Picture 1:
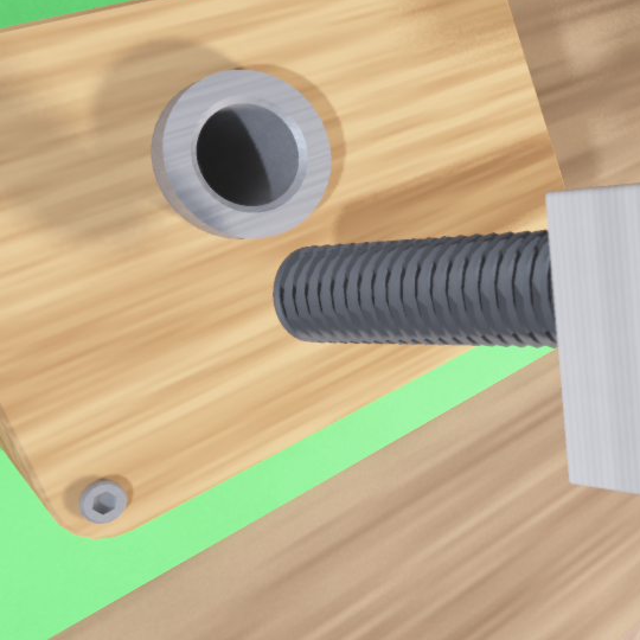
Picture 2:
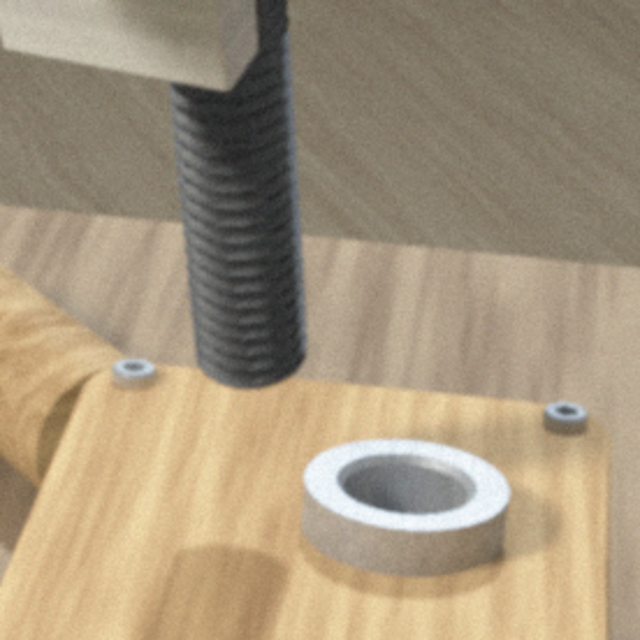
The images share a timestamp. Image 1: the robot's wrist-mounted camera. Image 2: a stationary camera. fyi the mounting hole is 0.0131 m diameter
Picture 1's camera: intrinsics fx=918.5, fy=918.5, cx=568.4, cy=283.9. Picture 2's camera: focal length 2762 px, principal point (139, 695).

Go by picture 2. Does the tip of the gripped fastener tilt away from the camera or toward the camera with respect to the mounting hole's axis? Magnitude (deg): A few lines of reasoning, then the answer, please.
If it were straight, the gripped fastener would be seen about 67° from end-on
It's seen about 49° from end-on
Its back end leans 67 - 49 = 18° toward the camera, so its tip points away from the camera
Answer: 18° away

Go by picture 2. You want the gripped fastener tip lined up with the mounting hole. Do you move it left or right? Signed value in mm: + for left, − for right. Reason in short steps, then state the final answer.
Tip at (252, 355), mounting hole at (406, 483)
Gap along the axis ≈ 11.1 mm
Pushed straight in, it lands at (245, 451)
Its miss has a component of 163.5 px left
Scale that way ≈ 9.5 px/mm
Offset = 163.5 / 9.5 = 17.2 mm
Answer: -17.2

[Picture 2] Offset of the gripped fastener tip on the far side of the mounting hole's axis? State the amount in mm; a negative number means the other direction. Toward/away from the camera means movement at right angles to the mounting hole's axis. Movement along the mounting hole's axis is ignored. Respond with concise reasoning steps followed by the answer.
Picture 2: tip at (252, 355), mounting hole at (406, 483)
Picture 1: tip at (309, 294), mounting hole at (251, 154)
Let g be the gap along the axis, d the offset away from picture 2's camera, and s the offset to the right in picture 2
s ≈ -17.2 mm
In picture 2 it looks 11.7 mm out along the axis: 0.9 g + 0.43 d + 0.01 s = 11.7
In picture 1 it looks 1.4 mm out along the axis: 0.34 g - 0.94 d - 0.11 s = 1.4
Solving: g = 11.0 mm, d = 4.5 mm
Answer: 4.5

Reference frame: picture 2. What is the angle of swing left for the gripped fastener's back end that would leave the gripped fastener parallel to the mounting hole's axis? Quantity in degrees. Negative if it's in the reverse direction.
-6
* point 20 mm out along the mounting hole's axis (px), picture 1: (313, 138)
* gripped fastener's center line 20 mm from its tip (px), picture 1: (435, 291)
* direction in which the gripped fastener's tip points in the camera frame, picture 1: [-0.84, 0.02, 0.55]
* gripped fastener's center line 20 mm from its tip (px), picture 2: (240, 202)
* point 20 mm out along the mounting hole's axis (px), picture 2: (425, 305)
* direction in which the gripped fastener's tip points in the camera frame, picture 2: [0.09, 0.67, 0.74]
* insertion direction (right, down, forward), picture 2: [-0.04, 0.86, 0.51]
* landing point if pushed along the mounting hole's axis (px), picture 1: (276, 291)
